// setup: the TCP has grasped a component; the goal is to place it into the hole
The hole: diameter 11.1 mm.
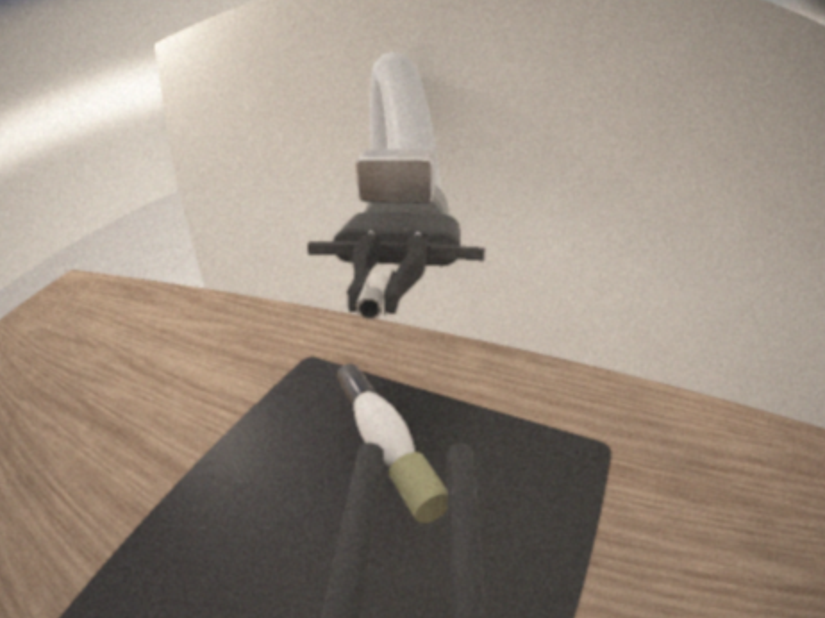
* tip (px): [348, 373]
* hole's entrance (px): [368, 309]
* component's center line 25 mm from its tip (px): [371, 410]
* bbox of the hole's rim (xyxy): [358, 299, 379, 318]
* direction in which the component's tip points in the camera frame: [-0.46, -0.54, 0.71]
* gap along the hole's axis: 56.6 mm
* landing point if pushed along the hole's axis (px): [368, 309]
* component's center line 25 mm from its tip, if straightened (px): [335, 414]
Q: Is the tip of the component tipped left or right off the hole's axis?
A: left
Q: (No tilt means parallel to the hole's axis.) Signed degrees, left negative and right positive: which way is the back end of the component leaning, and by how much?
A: +28°
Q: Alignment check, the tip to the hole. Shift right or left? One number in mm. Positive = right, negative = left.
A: 0.2
